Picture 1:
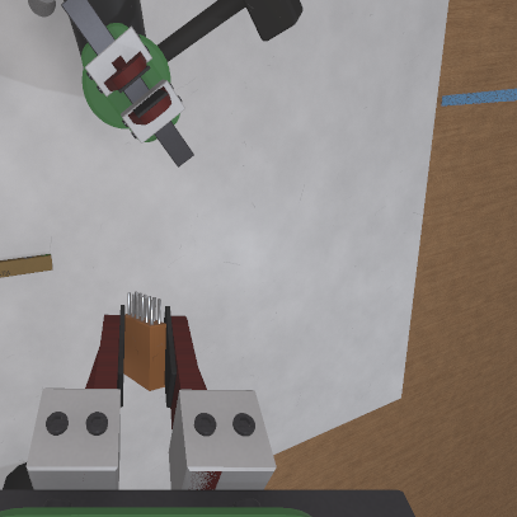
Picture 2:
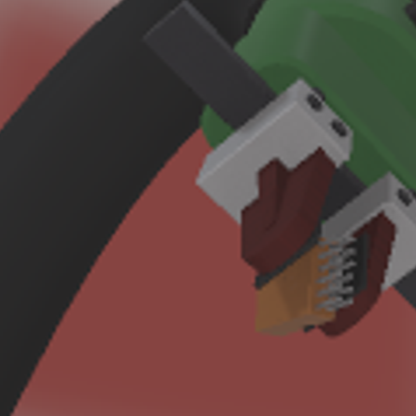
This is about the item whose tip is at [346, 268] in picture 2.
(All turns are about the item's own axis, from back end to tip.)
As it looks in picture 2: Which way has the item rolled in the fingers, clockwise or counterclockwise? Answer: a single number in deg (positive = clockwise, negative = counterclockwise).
-31.2
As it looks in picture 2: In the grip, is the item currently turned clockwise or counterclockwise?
counterclockwise
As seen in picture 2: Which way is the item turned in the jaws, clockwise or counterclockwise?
counterclockwise
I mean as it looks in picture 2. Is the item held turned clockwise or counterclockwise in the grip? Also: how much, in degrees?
counterclockwise, 31.2 deg
